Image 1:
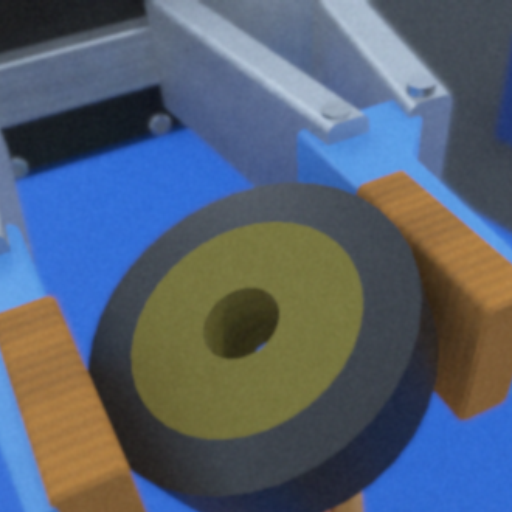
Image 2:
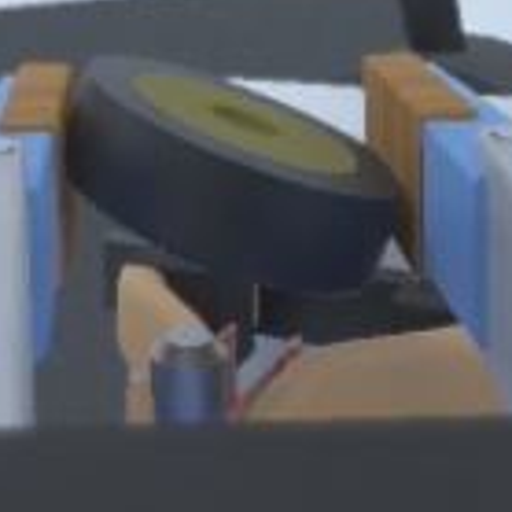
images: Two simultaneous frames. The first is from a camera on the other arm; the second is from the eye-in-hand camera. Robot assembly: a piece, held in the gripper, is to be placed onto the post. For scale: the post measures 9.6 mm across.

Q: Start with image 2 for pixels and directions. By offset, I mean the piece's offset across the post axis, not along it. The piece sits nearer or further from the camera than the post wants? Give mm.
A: Further, 3.9 mm.

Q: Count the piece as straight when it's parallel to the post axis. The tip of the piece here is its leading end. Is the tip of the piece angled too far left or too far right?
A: Too far left

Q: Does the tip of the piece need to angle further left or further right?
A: Further right

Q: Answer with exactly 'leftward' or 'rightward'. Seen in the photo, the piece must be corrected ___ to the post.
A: leftward

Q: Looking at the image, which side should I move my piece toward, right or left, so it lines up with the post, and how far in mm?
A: Left, 3.5 mm

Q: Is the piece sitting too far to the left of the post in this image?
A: No
